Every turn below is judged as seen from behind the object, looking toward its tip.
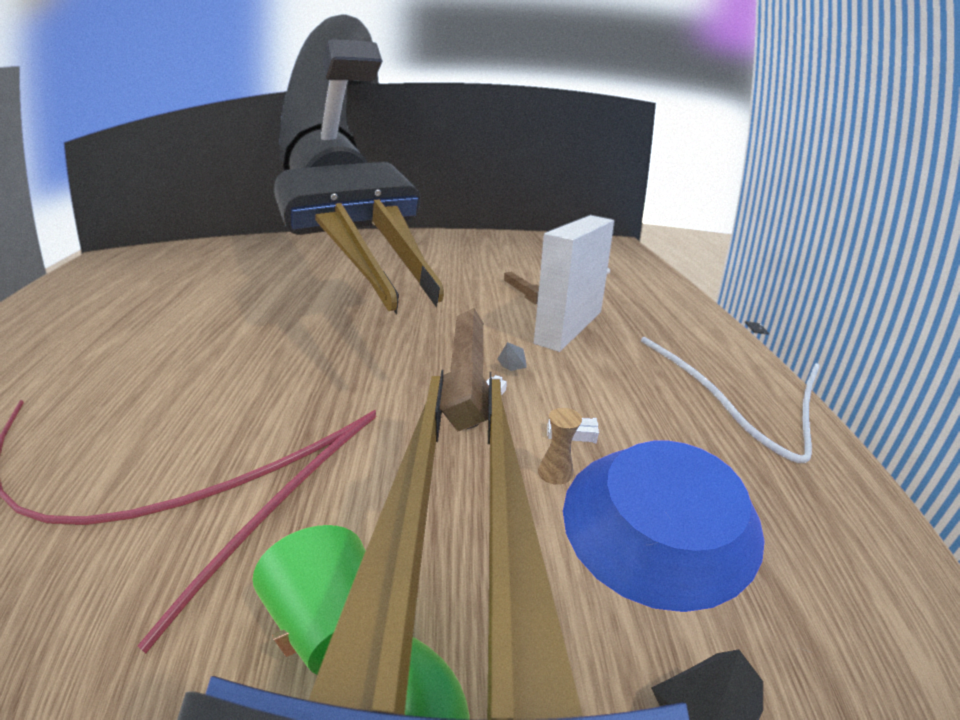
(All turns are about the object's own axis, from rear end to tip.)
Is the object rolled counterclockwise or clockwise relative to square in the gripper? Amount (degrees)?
counterclockwise, 31 degrees

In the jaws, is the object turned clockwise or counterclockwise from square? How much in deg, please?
counterclockwise, 31 degrees

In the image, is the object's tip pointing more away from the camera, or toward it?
away
